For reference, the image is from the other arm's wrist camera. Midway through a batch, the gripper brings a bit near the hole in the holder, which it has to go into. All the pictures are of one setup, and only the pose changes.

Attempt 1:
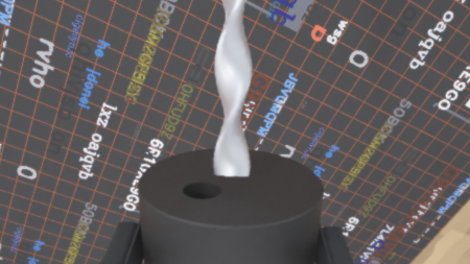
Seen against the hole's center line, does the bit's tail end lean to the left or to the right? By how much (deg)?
right, 0.5 degrees
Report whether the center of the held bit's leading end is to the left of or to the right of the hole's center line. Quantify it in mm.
right, 6.9 mm
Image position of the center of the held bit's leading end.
x=231, y=175

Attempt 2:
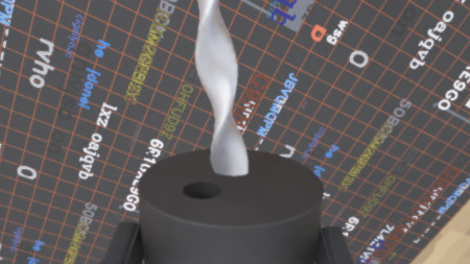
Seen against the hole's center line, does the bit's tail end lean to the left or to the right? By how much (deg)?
left, 8.1 degrees
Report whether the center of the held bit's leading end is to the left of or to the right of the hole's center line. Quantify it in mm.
right, 6.8 mm
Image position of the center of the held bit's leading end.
x=230, y=171
